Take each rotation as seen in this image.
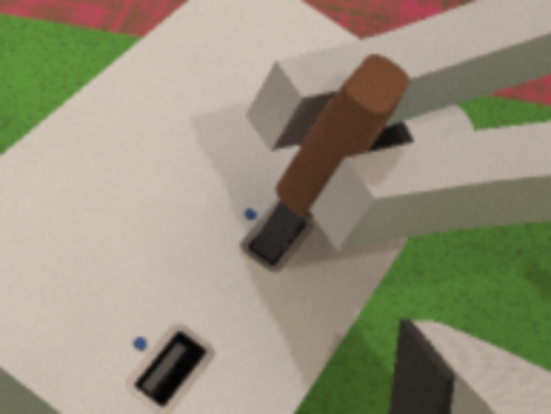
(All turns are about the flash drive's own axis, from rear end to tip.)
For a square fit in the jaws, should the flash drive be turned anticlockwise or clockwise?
Clockwise

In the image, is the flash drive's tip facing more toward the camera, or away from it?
Away

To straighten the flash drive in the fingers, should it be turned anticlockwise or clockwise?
Clockwise
